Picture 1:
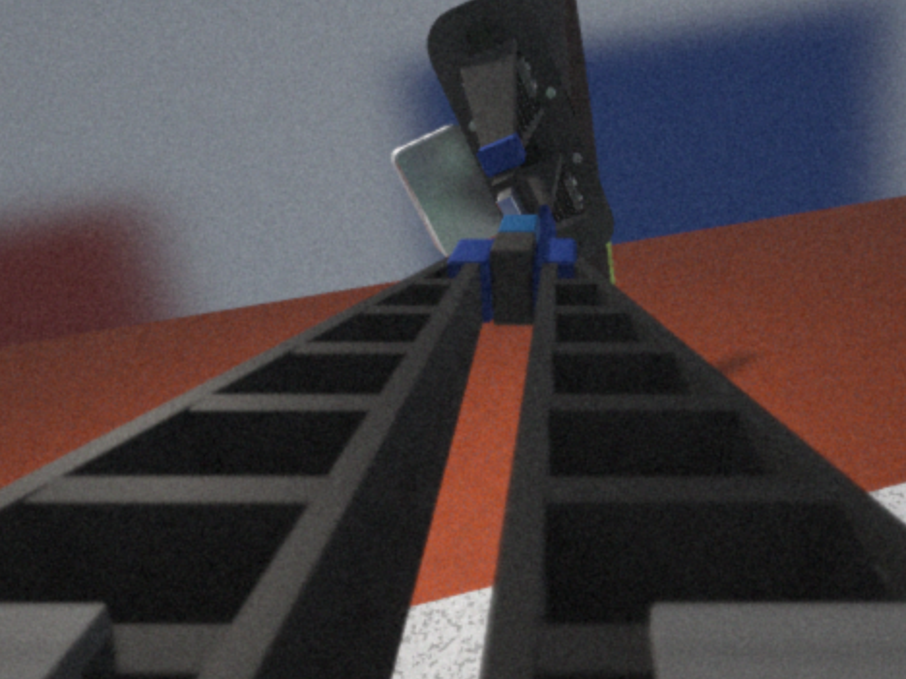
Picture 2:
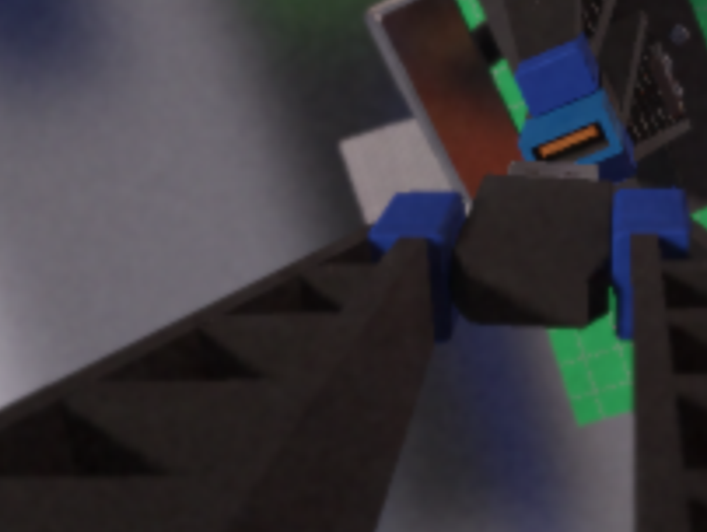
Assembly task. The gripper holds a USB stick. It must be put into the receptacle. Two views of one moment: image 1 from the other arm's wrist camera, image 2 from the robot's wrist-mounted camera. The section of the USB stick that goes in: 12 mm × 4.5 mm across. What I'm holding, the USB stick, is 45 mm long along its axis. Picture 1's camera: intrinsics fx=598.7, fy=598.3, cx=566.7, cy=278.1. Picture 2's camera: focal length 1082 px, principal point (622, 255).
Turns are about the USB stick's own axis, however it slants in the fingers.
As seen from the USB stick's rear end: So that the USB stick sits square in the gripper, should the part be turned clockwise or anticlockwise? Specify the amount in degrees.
Anticlockwise, 4°
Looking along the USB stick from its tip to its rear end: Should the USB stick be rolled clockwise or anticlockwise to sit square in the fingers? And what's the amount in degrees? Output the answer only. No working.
Clockwise, 4°
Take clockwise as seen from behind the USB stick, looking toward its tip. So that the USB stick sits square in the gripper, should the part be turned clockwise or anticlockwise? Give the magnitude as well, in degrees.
Anticlockwise, 4°
